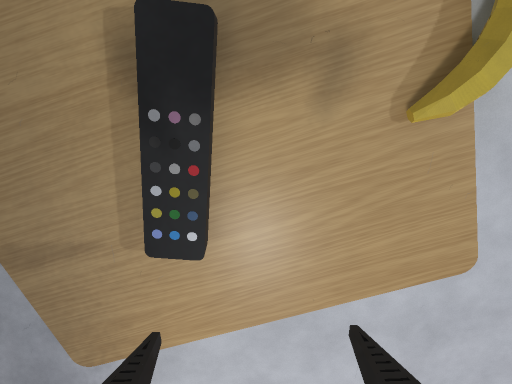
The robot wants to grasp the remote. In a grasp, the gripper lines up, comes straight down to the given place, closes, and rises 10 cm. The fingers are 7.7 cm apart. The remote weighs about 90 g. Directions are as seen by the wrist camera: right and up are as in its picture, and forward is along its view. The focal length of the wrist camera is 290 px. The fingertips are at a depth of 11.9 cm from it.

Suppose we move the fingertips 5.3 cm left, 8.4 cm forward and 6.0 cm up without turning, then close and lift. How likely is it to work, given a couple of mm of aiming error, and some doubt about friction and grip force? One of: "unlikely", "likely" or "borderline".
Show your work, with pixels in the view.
Open fingertips: (124, 189) and (234, 186)
Their height above the table: 0.4 cm
Way in: clear.
The fingers overlap it by 1.3 cm from their tips.
Width at the pads: 4.3 cm
Once gripped, the pads press on it about 5° from head-on.
Weight: about 90 g
Center of mass: (177, 147), 3.0 cm horizontally from the middle of where it's gripped
The pads can hold that.
Answer: likely

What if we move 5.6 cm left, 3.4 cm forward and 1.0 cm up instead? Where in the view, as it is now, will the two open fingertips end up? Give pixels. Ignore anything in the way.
(74, 285) and (221, 280)

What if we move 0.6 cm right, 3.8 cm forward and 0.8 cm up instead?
(195, 287) and (338, 282)
